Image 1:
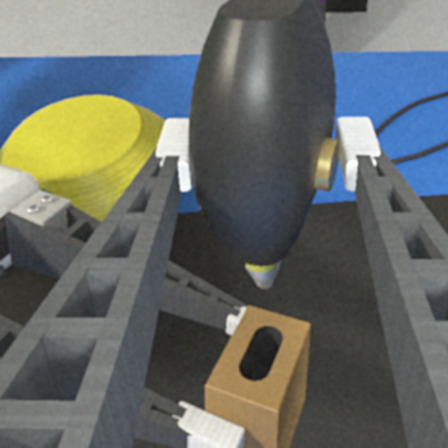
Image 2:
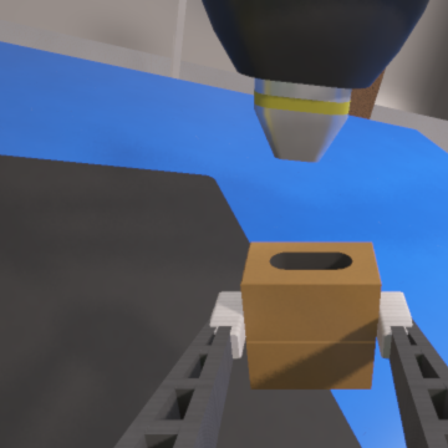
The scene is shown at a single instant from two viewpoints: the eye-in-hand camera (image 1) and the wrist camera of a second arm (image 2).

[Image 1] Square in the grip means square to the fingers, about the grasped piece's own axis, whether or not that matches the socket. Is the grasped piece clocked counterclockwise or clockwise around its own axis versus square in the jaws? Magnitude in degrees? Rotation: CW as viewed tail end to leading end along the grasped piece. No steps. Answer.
18.7° clockwise

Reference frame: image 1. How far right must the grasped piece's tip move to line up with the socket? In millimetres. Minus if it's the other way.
-1

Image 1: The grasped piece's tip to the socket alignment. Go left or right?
Left

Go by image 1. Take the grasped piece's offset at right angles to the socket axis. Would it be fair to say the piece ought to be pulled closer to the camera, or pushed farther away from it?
pulled

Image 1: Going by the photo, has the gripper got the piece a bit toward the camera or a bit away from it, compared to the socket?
A bit away from the camera, 3 mm.

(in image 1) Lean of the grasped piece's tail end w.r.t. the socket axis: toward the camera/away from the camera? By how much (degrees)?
5.7° toward
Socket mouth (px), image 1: (261, 351)
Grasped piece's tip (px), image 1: (268, 275)
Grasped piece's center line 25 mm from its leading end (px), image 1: (267, 205)
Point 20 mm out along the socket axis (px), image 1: (263, 300)
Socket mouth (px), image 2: (311, 260)
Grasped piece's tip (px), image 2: (296, 158)
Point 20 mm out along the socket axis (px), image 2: (311, 185)
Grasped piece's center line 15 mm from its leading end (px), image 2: (303, 86)
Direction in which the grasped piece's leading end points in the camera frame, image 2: [-0.10, 0.82, 0.56]
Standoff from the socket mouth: 26 mm
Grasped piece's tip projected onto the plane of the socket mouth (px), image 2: (298, 260)
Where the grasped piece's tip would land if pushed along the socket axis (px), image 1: (265, 344)
